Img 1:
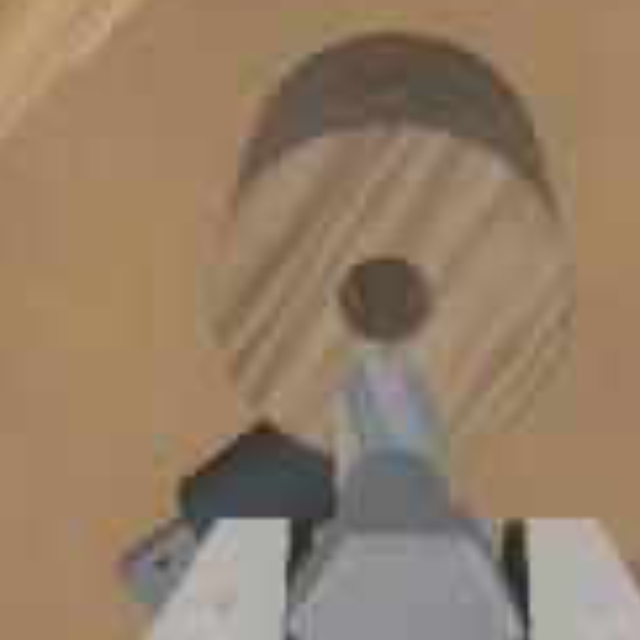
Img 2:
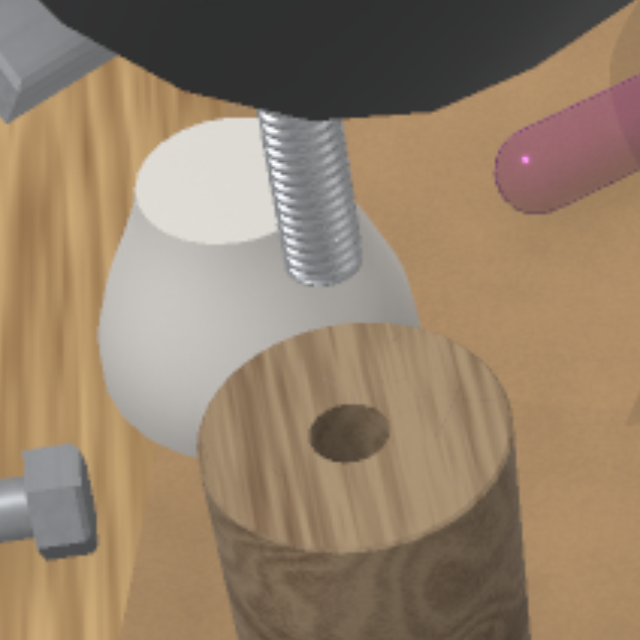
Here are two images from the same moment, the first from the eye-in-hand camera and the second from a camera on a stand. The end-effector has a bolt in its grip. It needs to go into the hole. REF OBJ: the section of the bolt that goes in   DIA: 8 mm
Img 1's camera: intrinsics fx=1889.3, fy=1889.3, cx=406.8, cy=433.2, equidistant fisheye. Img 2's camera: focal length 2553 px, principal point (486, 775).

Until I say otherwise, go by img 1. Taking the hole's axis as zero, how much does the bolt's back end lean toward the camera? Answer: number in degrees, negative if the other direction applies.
+4

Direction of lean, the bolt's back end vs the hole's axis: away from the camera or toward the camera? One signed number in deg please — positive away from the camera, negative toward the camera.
-4

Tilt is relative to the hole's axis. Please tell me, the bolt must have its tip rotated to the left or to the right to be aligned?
To the right.

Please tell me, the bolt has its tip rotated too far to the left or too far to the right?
Too far to the left.
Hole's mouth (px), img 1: (385, 299)
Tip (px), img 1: (382, 400)
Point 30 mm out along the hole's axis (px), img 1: (380, 428)
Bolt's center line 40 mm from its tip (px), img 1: (403, 607)
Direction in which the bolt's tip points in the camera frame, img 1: [-0.04, -0.33, 0.94]
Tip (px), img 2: (324, 263)
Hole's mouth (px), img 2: (349, 433)
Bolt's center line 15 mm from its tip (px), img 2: (303, 135)
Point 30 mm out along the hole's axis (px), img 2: (315, 215)
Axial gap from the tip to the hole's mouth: 24 mm
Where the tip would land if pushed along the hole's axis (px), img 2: (350, 433)
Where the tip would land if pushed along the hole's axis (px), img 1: (385, 300)
